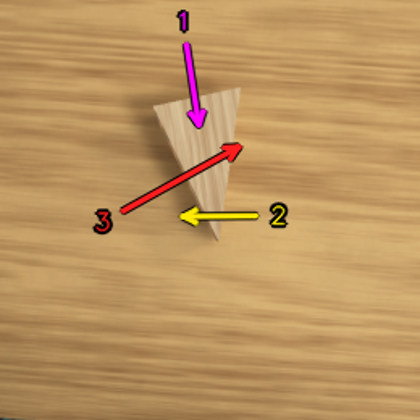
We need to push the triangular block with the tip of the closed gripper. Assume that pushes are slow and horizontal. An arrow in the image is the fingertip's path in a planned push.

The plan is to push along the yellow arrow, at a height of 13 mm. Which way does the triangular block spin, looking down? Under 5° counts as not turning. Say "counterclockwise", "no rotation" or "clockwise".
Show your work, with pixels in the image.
The push goes from (256, 215) to (183, 216).
In the image, it goes mostly left.
The center of mass is at (203, 150).
The push's line passes below the center of mass.
Pushing left, below the center of mass, turns it clockwise.
Answer: clockwise
